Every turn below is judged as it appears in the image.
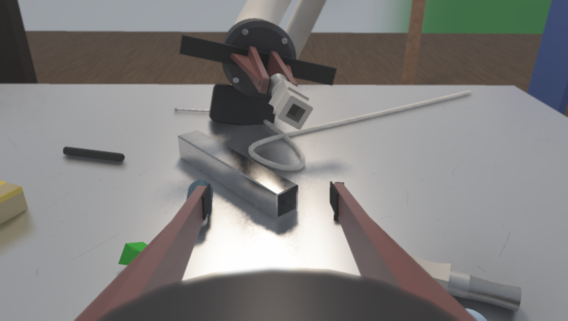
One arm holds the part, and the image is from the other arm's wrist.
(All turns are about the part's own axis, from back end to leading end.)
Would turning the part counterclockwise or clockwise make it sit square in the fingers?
Counterclockwise
